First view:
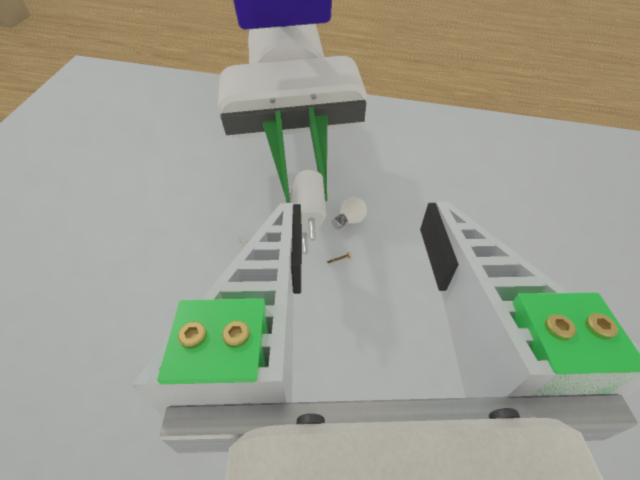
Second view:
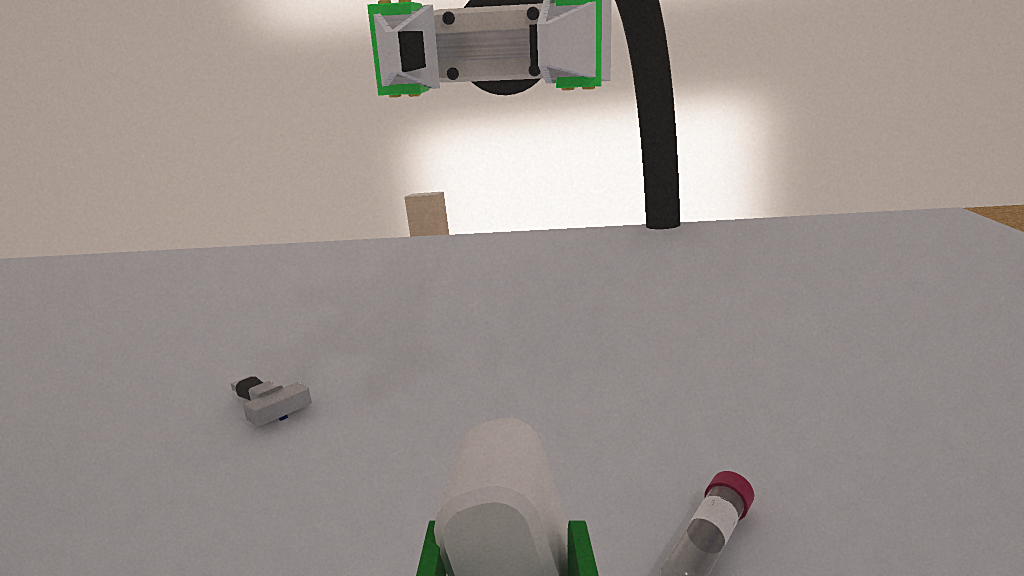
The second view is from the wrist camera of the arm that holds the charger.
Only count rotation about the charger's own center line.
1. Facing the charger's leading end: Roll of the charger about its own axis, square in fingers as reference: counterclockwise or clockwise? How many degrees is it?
clockwise, 17 degrees

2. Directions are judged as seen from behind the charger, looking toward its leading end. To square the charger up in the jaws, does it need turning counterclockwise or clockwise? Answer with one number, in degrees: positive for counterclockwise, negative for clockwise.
-17
